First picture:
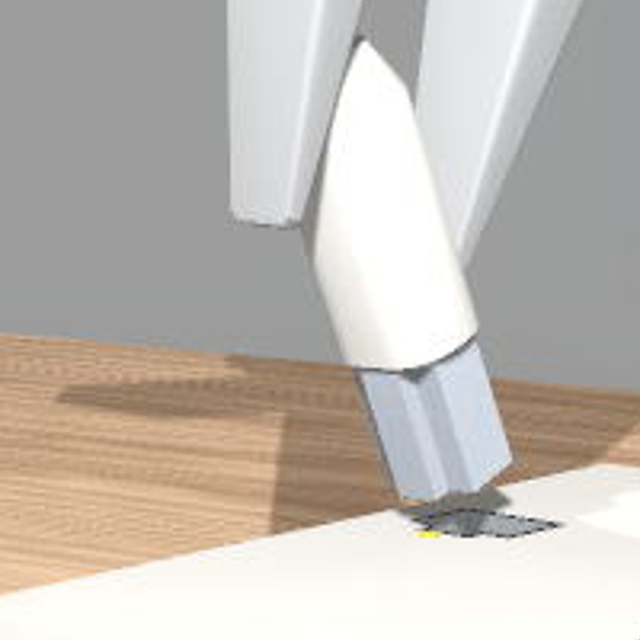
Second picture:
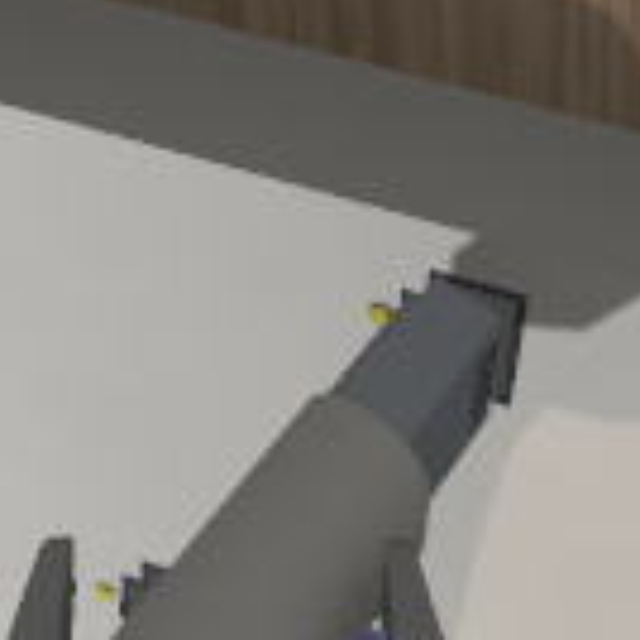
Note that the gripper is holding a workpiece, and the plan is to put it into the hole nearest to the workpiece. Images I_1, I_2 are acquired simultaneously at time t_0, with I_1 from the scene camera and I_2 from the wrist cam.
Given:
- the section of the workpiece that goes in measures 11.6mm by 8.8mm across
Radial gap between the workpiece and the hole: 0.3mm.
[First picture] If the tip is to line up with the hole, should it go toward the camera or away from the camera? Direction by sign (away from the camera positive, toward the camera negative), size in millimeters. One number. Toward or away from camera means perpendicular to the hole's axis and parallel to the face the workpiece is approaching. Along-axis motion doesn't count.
-2.8
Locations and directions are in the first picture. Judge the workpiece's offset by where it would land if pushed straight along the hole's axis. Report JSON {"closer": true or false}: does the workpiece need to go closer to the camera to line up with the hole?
{"closer": true}
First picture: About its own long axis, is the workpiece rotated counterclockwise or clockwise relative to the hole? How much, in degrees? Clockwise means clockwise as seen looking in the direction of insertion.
2 degrees counterclockwise
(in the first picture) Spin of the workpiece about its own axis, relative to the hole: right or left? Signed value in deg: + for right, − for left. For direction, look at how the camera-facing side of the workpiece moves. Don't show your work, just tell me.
+2
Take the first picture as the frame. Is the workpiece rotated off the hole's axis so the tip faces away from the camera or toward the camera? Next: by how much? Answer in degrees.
15 degrees away
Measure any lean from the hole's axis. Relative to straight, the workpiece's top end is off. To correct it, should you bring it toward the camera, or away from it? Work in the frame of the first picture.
away
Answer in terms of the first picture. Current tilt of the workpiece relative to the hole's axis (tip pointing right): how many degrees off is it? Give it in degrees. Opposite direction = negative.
+15
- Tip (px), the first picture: [451, 474]
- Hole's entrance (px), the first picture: [486, 523]
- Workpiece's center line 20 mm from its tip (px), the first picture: [397, 301]
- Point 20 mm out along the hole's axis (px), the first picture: [484, 328]
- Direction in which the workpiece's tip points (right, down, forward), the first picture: [0.27, 0.90, 0.33]
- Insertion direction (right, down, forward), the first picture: [0.01, 1.00, 0.09]
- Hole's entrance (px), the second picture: [470, 338]
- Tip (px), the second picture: [463, 344]
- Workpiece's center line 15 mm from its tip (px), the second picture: [367, 471]
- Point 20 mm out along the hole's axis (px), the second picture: [428, 552]
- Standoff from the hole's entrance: 4.5 mm
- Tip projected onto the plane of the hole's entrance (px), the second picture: [471, 301]
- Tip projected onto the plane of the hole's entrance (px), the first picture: [452, 518]
